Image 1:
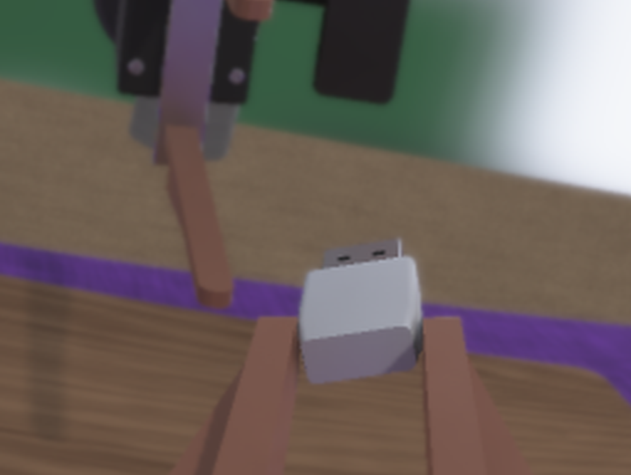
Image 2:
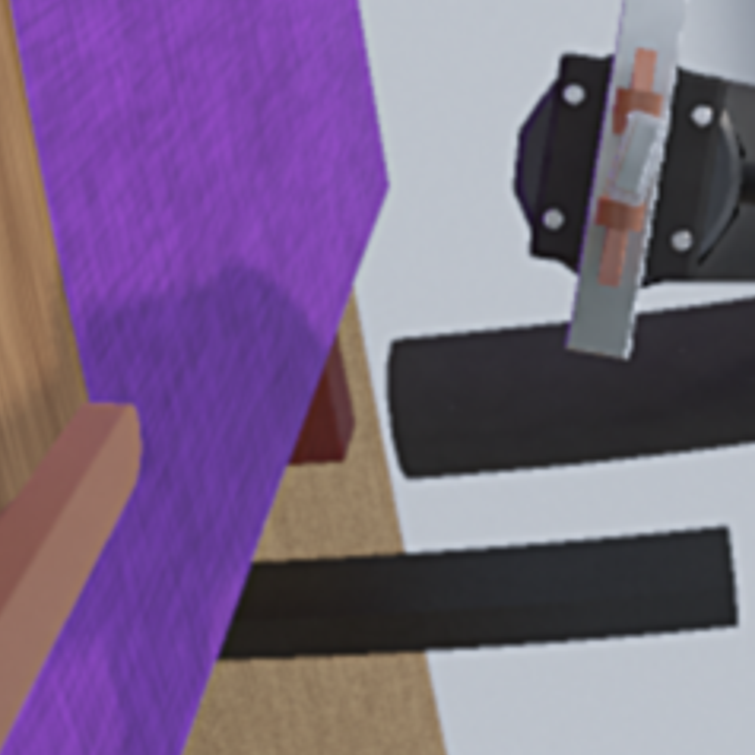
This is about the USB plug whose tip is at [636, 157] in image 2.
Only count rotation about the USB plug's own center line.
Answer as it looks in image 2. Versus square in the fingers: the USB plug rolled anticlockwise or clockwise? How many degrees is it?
clockwise, 10 deg
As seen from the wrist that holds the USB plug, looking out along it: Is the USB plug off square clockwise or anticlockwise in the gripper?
anticlockwise
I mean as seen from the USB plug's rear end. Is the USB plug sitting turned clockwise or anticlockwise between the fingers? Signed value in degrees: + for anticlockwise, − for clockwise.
+10
